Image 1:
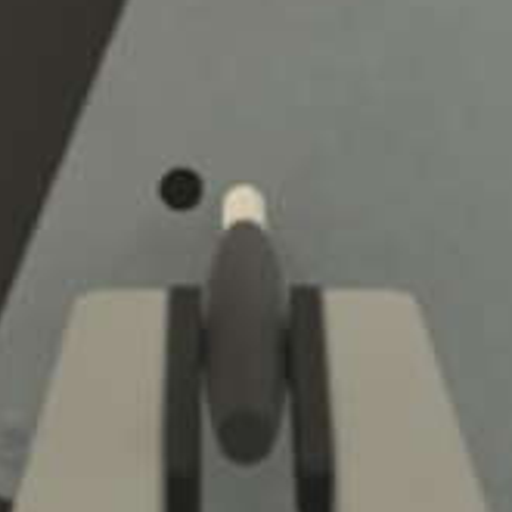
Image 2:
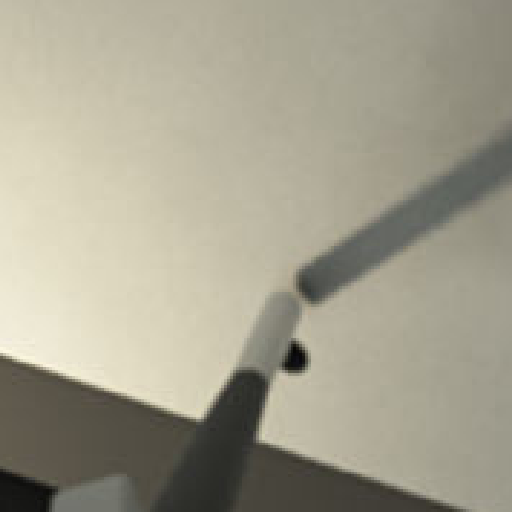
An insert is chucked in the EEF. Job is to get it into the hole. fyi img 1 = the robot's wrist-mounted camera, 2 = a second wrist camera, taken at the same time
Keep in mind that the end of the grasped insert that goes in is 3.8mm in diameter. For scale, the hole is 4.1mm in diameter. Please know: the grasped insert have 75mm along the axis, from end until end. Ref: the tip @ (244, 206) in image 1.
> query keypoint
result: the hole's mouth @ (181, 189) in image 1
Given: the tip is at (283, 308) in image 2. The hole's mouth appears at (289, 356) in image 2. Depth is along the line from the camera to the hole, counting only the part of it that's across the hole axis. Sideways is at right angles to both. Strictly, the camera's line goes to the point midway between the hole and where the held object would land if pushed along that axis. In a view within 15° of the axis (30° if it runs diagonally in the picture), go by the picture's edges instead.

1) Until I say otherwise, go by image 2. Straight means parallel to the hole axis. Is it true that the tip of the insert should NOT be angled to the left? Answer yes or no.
yes

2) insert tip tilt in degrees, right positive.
-8.9

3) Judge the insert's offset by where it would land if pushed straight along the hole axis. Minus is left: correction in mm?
3.4 mm

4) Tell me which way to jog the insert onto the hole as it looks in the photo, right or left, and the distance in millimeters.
Right, 3.4 millimeters

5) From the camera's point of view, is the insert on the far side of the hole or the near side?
The near side

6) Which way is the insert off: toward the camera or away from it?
Toward the camera, 4.8 mm.

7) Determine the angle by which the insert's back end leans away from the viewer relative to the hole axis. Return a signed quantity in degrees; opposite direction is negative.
-10.2

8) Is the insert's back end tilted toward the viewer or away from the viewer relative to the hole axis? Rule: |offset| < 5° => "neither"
Toward

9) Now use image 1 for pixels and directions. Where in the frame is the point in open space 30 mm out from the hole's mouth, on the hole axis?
(176, 168)

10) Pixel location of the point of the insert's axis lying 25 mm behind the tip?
(244, 264)

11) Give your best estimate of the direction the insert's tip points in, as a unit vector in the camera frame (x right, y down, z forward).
[0.01, -0.21, 0.98]

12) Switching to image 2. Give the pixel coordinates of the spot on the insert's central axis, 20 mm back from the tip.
(236, 413)

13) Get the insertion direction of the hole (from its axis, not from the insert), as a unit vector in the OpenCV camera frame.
[0.47, -0.54, 0.70]

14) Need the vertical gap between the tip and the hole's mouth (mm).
1.4

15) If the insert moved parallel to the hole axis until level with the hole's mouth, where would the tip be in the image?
(289, 301)

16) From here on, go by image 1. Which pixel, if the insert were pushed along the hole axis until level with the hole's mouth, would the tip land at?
(244, 207)

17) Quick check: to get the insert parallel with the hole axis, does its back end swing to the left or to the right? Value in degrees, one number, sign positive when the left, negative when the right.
-0.7
